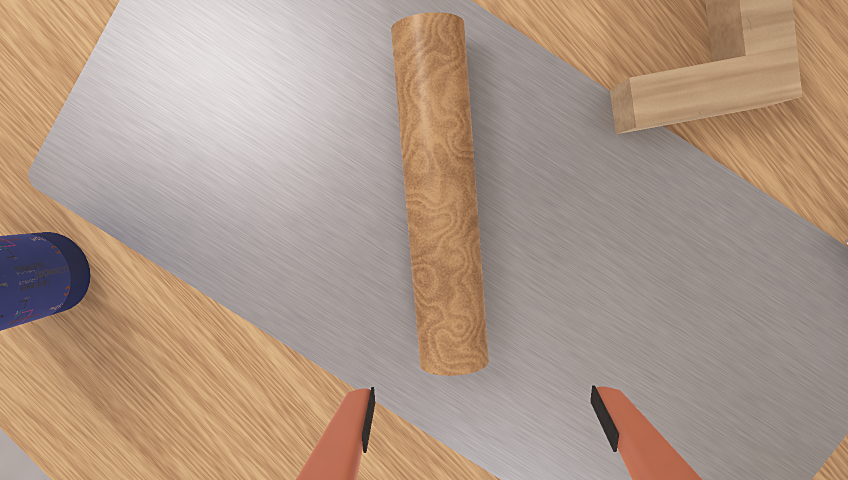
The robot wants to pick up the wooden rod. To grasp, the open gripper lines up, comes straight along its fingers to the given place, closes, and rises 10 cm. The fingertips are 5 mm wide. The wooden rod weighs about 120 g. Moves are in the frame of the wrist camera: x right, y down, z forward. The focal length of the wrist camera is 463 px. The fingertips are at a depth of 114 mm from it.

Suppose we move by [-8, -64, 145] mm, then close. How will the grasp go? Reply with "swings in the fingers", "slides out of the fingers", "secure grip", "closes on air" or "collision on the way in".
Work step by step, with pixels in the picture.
Open fingertips: [387, 193] and [482, 191]
Their height above the table: 8 mm
Way in: clear.
The fingers overlap it by 32 mm from their tips.
Width at the pads: 37 mm
Once gripped, the pads press on it head-on.
Weight: about 120 g
Center of mass: [441, 200]
The pads can hold that.
Answer: secure grip
